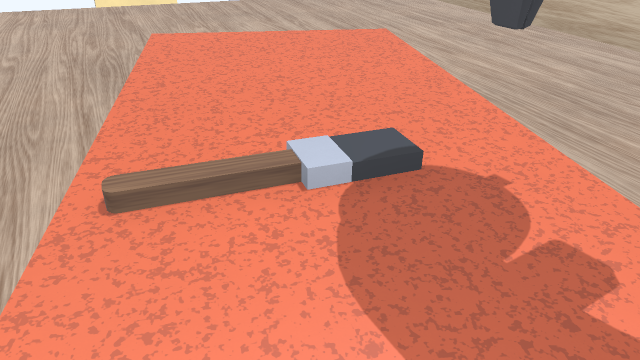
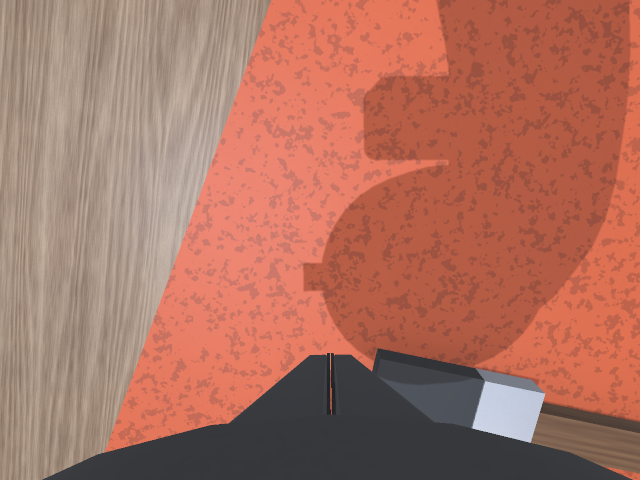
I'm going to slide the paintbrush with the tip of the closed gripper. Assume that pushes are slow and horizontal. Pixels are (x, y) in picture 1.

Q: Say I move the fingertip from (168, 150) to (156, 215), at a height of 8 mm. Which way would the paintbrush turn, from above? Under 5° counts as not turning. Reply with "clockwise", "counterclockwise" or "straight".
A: counterclockwise
